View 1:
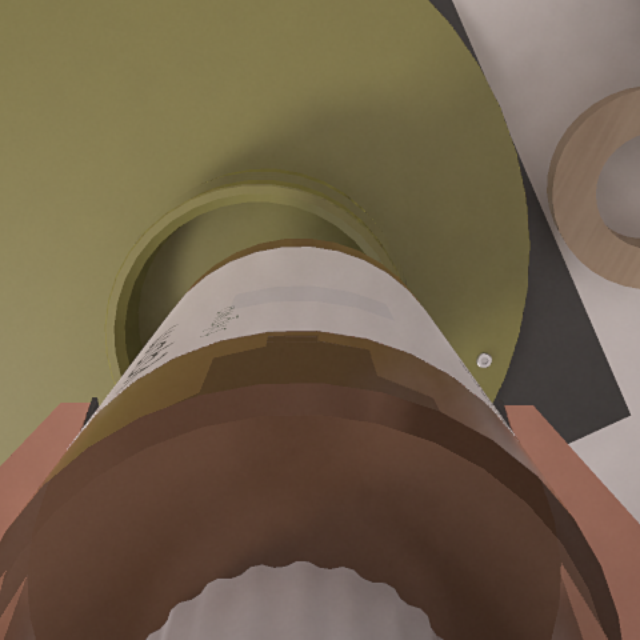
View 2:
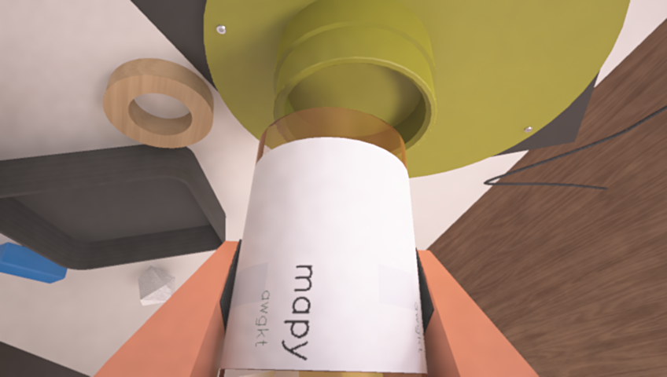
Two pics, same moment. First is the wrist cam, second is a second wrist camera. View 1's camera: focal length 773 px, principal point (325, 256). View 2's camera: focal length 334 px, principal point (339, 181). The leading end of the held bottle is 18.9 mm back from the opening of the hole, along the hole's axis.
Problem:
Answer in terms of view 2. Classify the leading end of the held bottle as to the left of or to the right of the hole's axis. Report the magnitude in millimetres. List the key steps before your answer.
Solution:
Leading end at (332, 152), hole at (354, 123)
Gap along the axis ≈ 18.9 mm
Pushed straight in, it lands at (333, 117)
Its miss has a component of 20.9 px to the left
Scale that way ≈ 2.27 px/mm
Offset = 20.9 / 2.27 = 9.2 mm
=> left, 9.2 mm
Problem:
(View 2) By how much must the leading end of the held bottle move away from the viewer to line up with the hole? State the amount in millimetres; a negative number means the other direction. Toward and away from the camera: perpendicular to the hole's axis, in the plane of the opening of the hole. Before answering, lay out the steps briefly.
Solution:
View 2: leading end at (332, 152), hole at (354, 123)
View 1: leading end at (299, 375), hole at (259, 337)
Let g be the gap along the axis, d the offset away from view 2's camera, and s the offset to the right in view 2
s ≈ -9.2 mm
In view 2 it looks 11.8 mm out along the axis: 0.77 g + 0.64 d + 0.03 s = 11.8
In view 1 it looks 5.8 mm out along the axis: 0.26 g - 0.92 d + 0.3 s = 5.8
Solving: g = 19.0 mm, d = -3.9 mm
=> 3.9
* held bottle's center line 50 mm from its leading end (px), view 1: (298, 480)
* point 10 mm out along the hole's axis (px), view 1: (256, 349)
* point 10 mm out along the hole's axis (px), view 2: (354, 141)
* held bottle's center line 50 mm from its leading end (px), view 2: (327, 276)
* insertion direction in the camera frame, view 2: [0.02, -0.87, 0.50]
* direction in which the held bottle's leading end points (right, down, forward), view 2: [0.02, -0.87, 0.50]
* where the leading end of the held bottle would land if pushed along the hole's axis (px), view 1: (300, 351)
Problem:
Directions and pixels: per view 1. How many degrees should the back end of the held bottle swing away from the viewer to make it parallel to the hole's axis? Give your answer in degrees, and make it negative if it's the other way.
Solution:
0
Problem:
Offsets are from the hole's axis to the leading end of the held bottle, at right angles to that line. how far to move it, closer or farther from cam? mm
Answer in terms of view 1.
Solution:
closer, 1.9 mm
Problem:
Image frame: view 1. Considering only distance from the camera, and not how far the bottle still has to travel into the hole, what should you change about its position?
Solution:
Move it closer to the camera
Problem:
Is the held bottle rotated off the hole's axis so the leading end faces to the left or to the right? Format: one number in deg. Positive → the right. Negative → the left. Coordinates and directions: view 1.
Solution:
0
